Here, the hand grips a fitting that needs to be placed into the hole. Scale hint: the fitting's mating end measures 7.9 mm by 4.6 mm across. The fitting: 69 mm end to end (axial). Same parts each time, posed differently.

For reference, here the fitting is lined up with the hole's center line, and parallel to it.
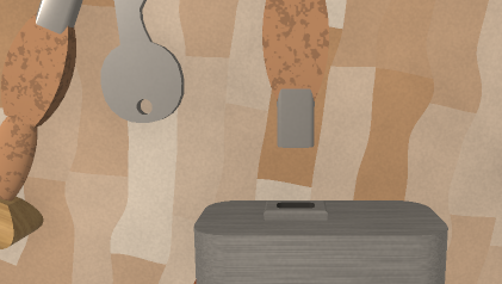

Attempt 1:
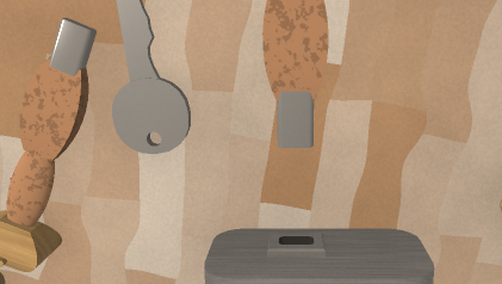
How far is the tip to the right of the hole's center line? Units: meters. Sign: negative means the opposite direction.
-0.0002
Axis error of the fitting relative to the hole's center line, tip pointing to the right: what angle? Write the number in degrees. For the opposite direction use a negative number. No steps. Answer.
0
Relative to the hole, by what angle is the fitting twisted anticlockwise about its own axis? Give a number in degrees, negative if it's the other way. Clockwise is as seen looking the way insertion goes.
0
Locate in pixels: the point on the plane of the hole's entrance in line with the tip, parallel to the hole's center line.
(295, 245)
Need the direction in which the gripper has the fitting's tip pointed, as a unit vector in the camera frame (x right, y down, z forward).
[0.00, 0.96, 0.28]

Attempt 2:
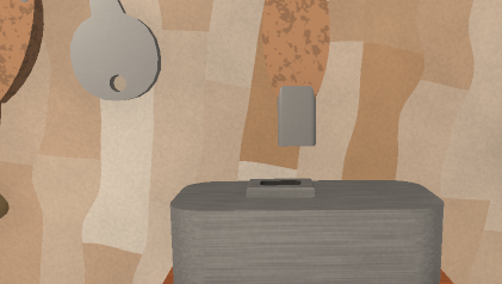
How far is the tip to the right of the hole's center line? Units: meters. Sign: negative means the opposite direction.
0.0034
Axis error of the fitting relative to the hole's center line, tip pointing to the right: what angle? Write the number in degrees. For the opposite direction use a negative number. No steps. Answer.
0
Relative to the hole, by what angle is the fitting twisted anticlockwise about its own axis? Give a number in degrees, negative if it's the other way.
-2
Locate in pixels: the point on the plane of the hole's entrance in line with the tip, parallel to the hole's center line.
(296, 179)
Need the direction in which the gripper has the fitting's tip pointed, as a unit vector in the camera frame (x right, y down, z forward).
[0.01, 0.99, 0.12]

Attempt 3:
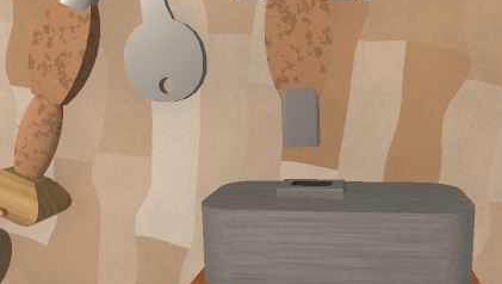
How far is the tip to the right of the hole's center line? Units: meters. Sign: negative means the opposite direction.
-0.0021
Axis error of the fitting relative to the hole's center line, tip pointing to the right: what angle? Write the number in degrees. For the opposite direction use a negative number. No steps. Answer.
1
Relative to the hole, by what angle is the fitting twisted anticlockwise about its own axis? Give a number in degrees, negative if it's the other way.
7
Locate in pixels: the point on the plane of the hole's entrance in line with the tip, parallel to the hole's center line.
(301, 179)
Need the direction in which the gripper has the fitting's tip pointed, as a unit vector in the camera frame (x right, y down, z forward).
[0.03, 0.99, 0.16]
